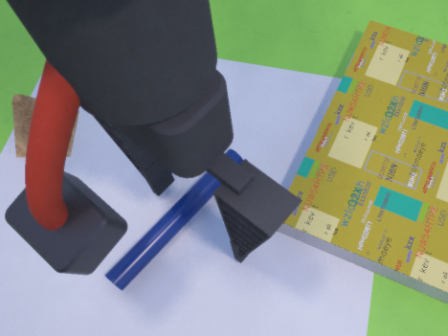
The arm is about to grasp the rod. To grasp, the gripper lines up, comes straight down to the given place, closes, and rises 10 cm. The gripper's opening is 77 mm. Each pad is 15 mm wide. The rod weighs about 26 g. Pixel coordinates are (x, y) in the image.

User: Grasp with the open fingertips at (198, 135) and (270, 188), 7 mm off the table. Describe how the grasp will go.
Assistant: It's held firmly, and lifts cleanly.
